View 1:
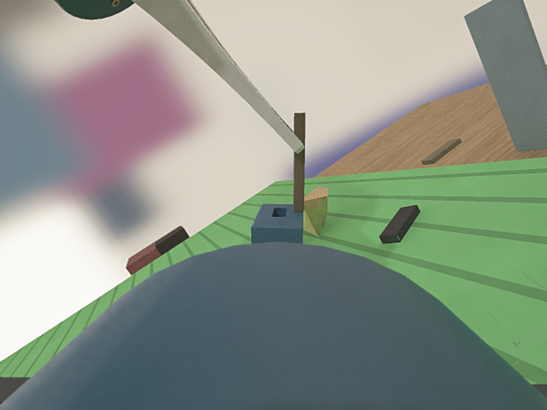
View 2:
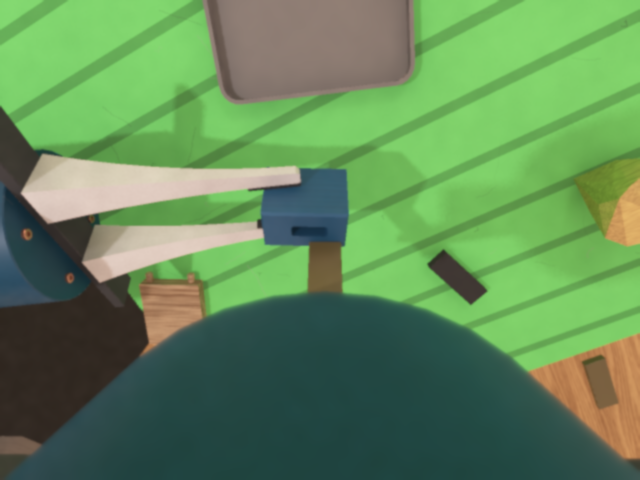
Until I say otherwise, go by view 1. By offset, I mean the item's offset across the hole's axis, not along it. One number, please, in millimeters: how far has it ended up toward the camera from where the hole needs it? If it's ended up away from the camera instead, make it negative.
-7.4 mm
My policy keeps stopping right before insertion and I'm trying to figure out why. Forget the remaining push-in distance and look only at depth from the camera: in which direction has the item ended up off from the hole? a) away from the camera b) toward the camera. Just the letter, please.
a
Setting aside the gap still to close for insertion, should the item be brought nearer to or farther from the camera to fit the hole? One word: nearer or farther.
nearer
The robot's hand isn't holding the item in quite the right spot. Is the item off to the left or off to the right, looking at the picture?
It's off to the right.
